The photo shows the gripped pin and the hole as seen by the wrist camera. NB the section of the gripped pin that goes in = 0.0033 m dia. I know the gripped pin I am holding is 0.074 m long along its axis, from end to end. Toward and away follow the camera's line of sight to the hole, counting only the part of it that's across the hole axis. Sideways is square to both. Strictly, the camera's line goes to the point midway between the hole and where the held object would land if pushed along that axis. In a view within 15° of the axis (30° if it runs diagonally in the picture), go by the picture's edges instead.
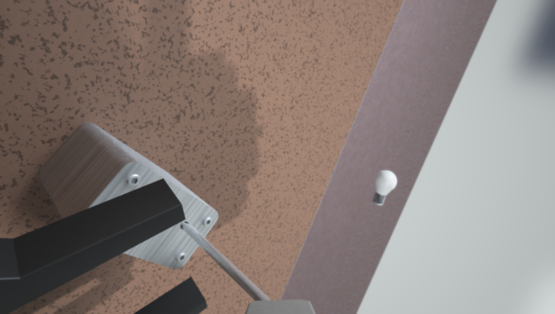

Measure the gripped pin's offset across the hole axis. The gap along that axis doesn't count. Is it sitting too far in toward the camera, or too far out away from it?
Too far in toward the camera
